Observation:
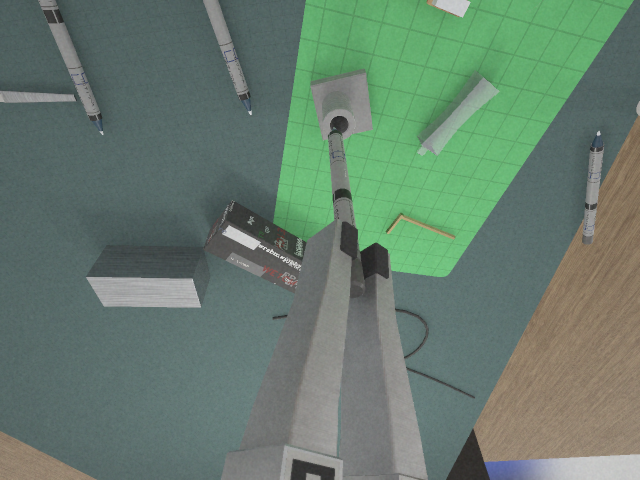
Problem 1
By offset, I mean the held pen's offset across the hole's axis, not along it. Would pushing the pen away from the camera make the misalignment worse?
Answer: No

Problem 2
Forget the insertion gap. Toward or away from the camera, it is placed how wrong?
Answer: Too much toward the camera

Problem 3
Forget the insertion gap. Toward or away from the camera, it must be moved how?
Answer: Away from the camera

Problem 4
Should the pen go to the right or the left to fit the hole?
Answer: It should go to the right.
